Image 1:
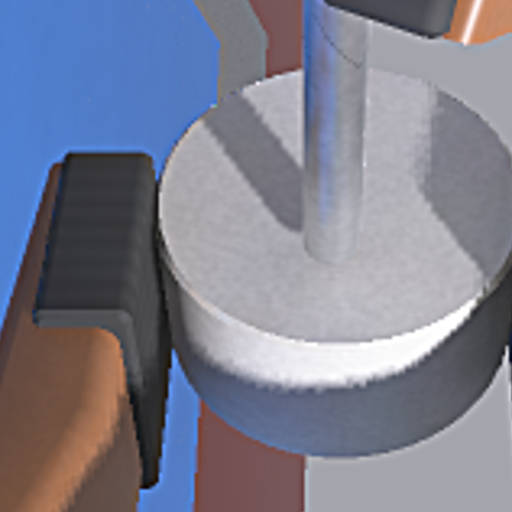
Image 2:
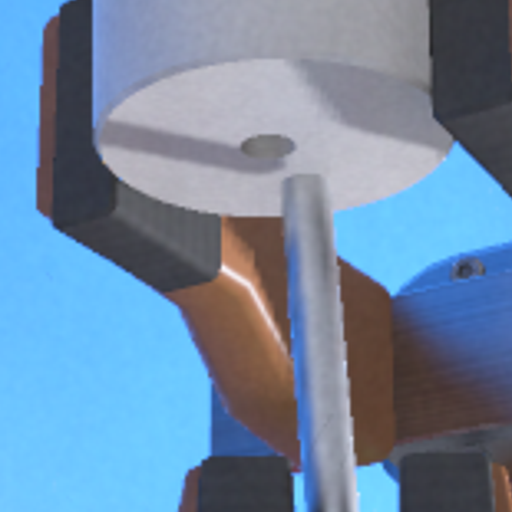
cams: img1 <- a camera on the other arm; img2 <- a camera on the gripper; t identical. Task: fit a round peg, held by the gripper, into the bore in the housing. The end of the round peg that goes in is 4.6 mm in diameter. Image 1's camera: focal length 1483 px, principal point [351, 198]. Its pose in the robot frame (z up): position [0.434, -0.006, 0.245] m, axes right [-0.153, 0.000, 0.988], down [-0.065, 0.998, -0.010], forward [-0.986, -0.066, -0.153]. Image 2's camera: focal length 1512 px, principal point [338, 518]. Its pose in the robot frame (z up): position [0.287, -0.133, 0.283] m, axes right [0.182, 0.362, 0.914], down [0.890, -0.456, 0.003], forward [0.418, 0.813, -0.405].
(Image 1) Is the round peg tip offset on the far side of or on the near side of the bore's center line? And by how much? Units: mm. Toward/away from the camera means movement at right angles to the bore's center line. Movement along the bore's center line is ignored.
6 mm to the near side

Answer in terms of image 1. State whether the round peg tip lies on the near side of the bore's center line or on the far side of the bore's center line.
Near side

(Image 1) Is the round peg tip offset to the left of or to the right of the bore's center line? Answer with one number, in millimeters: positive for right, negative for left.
0

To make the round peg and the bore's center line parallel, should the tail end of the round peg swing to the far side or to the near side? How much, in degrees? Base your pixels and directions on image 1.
2 degrees to the far side

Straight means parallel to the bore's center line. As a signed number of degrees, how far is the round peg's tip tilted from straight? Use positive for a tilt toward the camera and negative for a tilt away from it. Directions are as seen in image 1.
-2°

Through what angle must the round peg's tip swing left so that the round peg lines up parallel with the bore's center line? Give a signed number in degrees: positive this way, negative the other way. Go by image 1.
-1
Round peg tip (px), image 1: [331, 241]
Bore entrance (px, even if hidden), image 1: [332, 190]
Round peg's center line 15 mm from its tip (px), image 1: [334, 117]
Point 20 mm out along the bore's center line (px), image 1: [330, 11]
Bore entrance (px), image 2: [268, 146]
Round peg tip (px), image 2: [304, 184]
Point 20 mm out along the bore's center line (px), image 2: [275, 368]
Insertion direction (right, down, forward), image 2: [-0.04, -0.98, 0.21]
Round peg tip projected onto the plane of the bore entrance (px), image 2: [304, 173]
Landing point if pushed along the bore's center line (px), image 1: [331, 249]

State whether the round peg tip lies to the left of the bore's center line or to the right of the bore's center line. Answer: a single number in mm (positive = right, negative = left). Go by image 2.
3

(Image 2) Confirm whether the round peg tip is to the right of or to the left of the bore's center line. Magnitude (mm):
3 mm right
